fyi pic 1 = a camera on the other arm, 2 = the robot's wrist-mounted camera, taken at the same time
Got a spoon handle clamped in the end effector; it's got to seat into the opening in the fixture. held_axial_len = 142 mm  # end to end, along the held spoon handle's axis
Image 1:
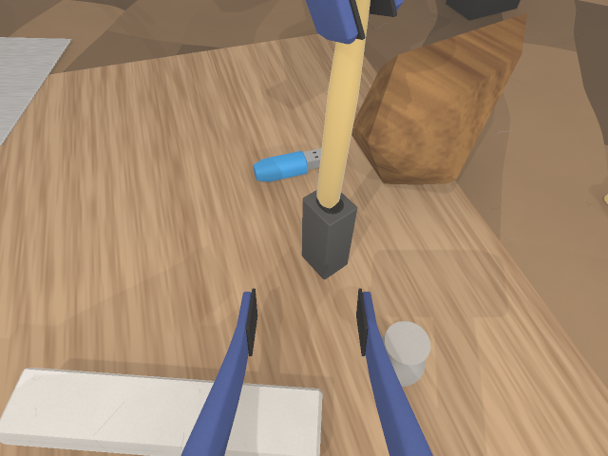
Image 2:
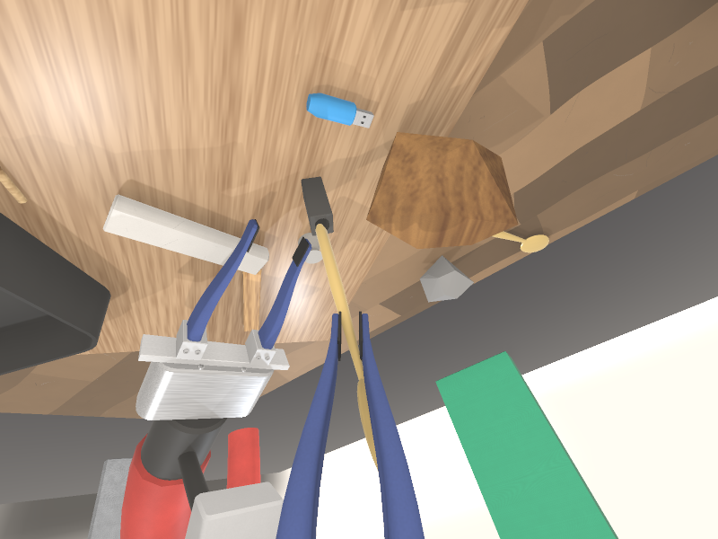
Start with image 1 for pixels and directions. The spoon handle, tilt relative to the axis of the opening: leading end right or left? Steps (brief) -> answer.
Leading end at [327, 203]
50 mm back along its center line: [343, 93]
If it were straight, that would be at [336, 91]
The difference has a component of 6.4 px right
At about 3.48 px/mm, that's 6.4 / 3.48 = 1.8 mm
Its back end leans asin(1.8 / 50) = 2° that way, so its leading end points left
Final answer: left

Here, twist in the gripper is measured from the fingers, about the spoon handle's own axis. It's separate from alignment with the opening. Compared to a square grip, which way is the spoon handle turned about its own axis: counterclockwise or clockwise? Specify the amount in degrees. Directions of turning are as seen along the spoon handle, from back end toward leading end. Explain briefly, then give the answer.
Across its leading end, its midline runs from [320, 200] to [333, 206]
Square in the fingers, that would run from [322, 199] to [331, 207]
So it's rolled about 23° counterclockwise
Final answer: 23° counterclockwise

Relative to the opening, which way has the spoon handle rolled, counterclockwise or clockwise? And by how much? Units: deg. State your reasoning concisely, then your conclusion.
Across its leading end, its midline runs from [320, 200] to [333, 206]
Matched to the opening, that would run from [322, 199] to [331, 208]
So it's rolled about 24° counterclockwise
Final answer: 24° counterclockwise

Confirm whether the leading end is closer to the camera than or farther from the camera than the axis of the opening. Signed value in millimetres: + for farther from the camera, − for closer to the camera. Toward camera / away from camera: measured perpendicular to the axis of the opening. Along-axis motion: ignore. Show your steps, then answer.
Image 1: leading end at [327, 203], opening at [329, 202]
Image 2: leading end at [320, 226], opening at [322, 225]
Let g be the gap along the axis, d the offset away from image 1's camera, and s the offset to the right in image 1
s ≈ -1.1 mm
In image 1 it looks -0.4 mm out along the axis: 0.65 g + 0.76 d = -0.4
In image 2 it looks 0.4 mm out along the axis: 0.69 g - 0.46 d + 0.56 s = 0.4
Solving: g = 0.7 mm, d = -1.1 mm
Final answer: -1.1
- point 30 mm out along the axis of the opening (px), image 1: [335, 143]
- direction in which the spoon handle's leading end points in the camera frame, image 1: [-0.05, 0.58, 0.81]
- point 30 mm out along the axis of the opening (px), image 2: [331, 259]
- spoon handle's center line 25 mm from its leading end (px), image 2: [328, 255]
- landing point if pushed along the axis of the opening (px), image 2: [319, 225]
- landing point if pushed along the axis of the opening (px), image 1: [327, 204]
